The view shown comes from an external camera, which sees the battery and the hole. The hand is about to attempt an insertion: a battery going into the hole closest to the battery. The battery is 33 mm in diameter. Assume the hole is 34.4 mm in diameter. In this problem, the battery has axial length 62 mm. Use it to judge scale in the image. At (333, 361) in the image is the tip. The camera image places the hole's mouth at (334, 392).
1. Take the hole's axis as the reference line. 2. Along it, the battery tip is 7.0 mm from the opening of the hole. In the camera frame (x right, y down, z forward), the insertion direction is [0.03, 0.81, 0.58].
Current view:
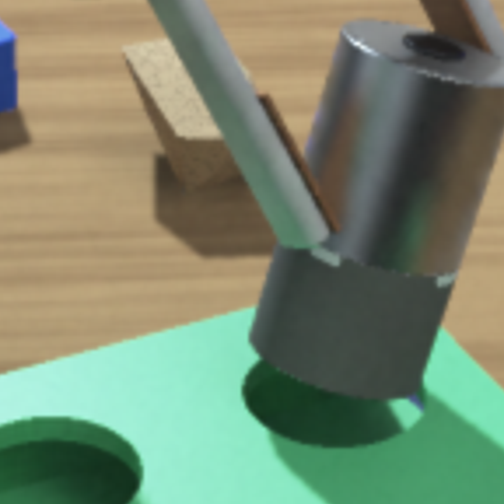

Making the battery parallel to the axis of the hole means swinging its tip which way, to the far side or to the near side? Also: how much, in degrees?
Far side, 15 degrees
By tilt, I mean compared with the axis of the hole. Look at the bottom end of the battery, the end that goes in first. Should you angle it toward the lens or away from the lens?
away
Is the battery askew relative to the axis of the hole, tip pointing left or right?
Left
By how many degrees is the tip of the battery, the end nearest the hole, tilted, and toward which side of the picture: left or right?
14° to the left
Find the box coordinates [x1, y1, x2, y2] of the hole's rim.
[241, 339, 426, 447]
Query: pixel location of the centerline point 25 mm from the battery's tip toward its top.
(373, 237)
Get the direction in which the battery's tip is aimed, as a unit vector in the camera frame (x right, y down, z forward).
[-0.24, 0.90, 0.37]
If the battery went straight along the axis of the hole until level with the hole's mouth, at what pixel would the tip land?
(332, 392)
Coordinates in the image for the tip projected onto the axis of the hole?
(335, 361)
